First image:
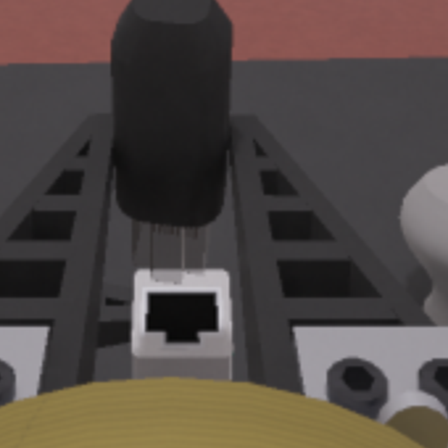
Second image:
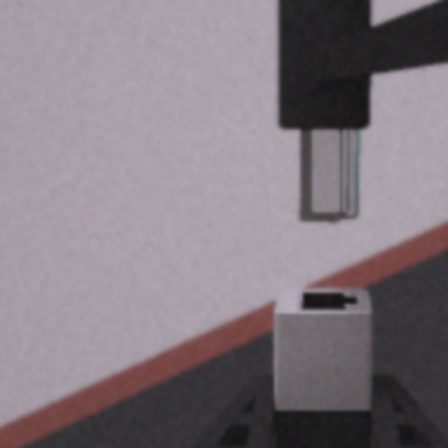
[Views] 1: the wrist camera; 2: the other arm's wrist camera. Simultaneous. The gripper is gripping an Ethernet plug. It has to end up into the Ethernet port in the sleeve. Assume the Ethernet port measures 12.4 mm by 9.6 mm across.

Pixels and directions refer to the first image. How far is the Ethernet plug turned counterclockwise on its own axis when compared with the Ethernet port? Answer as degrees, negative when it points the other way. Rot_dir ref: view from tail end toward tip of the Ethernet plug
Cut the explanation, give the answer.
-9
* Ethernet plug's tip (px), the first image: (171, 253)
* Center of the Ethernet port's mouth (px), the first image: (182, 311)
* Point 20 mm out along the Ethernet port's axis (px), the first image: (183, 230)
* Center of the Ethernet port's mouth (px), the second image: (323, 300)
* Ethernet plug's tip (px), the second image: (325, 216)
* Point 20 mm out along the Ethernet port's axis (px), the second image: (323, 184)
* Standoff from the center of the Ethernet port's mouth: 15 mm
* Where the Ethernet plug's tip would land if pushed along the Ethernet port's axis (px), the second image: (325, 303)
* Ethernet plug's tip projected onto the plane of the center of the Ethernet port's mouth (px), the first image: (171, 313)
